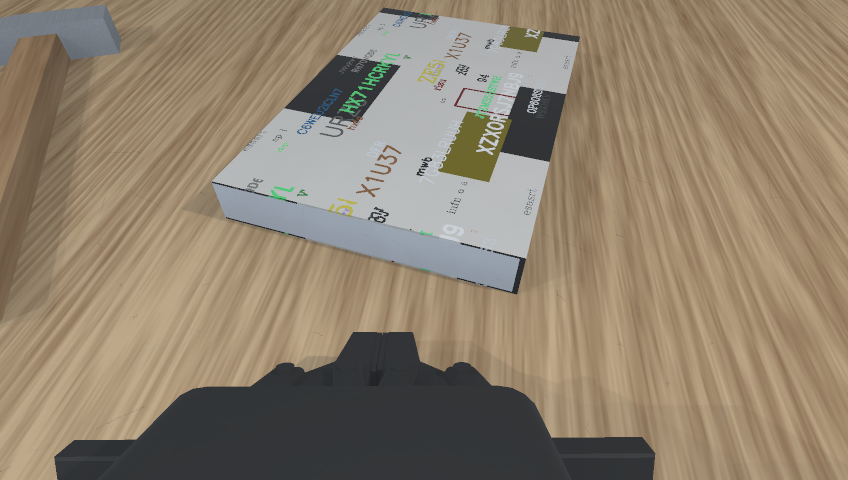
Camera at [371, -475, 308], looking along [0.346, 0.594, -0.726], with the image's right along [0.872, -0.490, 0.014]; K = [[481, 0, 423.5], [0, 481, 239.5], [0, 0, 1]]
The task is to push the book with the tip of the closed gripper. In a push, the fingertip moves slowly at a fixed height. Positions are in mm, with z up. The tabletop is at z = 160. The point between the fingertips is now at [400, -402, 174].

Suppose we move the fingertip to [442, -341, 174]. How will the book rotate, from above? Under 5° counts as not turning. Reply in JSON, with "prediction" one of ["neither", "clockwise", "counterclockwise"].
{"prediction": "neither"}

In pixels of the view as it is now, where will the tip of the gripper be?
[408, 196]

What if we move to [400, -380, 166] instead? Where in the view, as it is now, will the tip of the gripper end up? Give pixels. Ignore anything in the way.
[355, 316]

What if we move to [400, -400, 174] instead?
[379, 348]

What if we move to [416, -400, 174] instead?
[425, 326]
